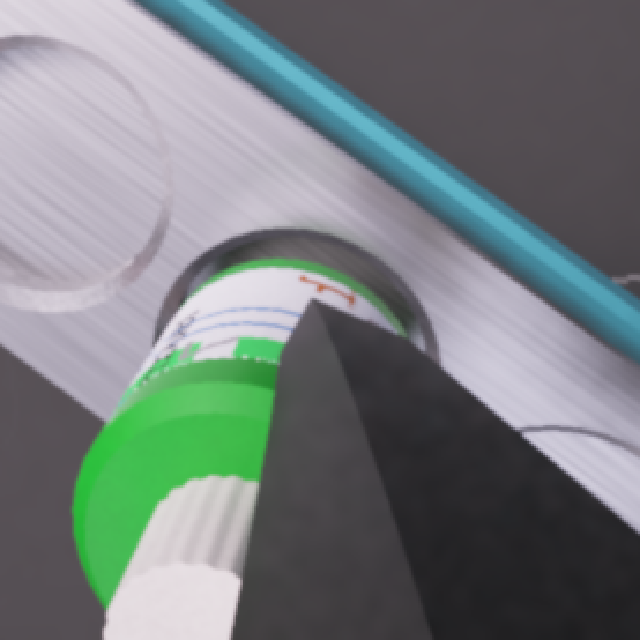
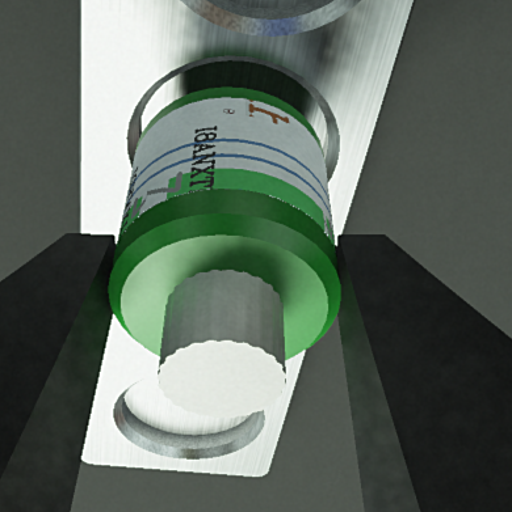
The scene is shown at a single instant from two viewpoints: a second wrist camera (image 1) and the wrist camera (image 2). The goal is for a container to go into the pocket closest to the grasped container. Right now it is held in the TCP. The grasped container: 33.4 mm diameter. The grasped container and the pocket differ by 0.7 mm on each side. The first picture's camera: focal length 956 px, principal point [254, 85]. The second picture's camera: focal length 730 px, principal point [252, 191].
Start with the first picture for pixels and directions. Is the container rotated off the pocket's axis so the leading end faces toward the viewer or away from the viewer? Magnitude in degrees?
0°
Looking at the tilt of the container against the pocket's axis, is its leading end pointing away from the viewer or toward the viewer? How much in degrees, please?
0°
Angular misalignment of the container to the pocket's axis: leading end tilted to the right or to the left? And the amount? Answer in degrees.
0°
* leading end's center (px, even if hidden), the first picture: [291, 375]
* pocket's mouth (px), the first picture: [293, 366]
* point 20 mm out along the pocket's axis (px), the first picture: [266, 451]
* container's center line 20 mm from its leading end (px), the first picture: [262, 463]
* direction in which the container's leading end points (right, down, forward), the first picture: [0.20, -0.20, 0.96]
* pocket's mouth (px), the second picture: [233, 150]
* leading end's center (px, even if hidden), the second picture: [230, 161]
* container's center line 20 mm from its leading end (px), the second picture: [227, 237]
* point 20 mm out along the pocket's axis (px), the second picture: [231, 223]
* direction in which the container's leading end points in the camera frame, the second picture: [0.00, -0.64, 0.77]
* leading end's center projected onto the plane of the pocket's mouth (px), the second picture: [230, 150]
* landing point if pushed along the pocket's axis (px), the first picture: [294, 363]
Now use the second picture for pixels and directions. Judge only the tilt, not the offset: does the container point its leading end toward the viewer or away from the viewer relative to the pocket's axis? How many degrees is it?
0°
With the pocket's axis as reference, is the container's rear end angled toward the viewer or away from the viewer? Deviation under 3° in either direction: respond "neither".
neither
